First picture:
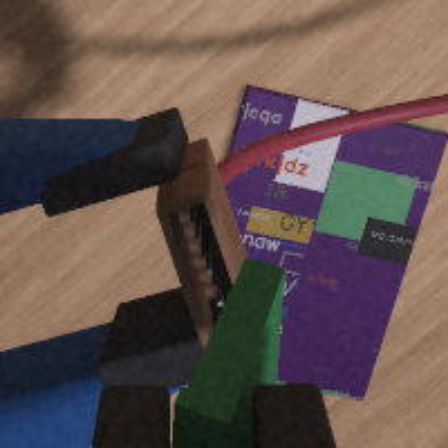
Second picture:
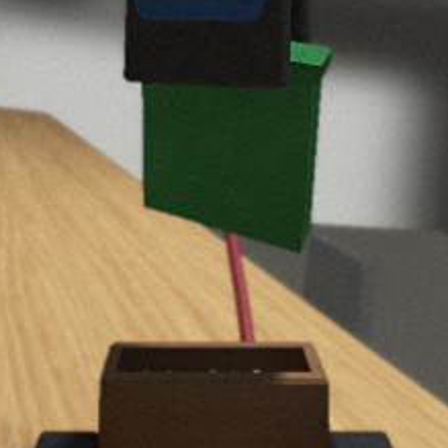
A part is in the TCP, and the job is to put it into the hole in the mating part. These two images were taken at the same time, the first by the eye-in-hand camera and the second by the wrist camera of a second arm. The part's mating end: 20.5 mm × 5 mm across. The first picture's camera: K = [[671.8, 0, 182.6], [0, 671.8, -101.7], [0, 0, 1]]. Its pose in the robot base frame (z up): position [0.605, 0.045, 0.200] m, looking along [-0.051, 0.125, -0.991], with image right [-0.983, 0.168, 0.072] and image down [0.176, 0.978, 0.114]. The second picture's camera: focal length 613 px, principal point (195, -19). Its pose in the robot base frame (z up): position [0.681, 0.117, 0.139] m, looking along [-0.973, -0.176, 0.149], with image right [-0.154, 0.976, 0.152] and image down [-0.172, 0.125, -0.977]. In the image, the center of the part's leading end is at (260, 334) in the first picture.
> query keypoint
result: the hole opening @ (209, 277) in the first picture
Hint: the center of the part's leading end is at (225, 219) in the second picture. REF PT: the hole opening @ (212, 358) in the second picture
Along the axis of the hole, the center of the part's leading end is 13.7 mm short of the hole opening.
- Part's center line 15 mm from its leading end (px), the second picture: (228, 110)
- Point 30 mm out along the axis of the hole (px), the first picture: (218, 437)

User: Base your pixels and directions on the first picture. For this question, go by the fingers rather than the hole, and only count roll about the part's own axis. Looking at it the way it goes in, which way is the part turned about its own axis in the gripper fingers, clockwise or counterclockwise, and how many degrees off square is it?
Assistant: 4° clockwise

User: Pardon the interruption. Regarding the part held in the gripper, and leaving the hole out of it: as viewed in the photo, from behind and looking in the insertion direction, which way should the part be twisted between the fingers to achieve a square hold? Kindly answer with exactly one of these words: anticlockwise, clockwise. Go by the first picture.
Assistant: anticlockwise
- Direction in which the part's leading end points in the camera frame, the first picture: [0.36, -0.12, 0.92]
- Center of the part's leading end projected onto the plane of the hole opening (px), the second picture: (225, 335)

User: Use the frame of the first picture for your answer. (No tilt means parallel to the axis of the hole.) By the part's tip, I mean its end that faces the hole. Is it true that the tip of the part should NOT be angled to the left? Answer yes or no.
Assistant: no

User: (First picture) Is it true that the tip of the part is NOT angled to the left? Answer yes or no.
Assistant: yes
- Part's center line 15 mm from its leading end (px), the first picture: (224, 435)
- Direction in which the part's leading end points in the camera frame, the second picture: [-0.01, 0.96, 0.27]
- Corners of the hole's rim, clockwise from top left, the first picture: (167, 215), (204, 202), (251, 340), (214, 353)
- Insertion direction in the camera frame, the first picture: [0.01, 0.02, 1.00]
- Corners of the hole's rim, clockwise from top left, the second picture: (121, 346), (302, 346), (311, 372), (115, 372)
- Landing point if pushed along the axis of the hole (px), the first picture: (251, 275)

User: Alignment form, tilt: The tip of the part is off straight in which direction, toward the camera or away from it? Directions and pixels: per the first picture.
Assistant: The tip is off straight by 6° toward the camera.

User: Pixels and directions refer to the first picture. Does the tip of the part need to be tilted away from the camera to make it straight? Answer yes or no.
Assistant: yes

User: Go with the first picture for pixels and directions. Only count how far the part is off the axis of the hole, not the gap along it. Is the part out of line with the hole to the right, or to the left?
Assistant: right

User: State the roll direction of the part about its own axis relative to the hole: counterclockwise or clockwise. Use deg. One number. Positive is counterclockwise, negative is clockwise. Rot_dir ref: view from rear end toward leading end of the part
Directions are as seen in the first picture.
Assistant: -24

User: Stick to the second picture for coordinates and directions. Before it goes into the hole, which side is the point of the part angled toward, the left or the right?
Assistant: It's angled toward the left.

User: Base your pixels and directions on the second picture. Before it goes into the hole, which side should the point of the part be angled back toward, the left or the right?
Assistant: It should be angled back toward the right.

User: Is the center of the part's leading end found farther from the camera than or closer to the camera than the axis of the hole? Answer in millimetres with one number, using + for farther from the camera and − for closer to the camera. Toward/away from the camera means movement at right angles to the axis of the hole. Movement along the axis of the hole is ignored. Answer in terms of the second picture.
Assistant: 6
